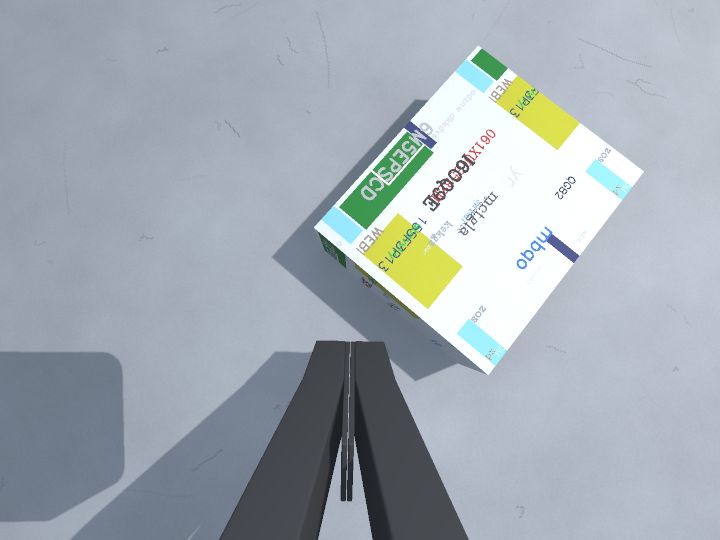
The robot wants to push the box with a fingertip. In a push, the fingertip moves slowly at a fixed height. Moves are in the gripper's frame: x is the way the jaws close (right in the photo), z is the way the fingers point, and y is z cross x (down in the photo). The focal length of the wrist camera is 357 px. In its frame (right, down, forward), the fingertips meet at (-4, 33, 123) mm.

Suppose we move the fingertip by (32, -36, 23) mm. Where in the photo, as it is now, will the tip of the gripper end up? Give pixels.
(441, 246)

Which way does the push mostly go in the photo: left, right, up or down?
up

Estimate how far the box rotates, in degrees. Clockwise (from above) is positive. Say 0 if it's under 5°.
0
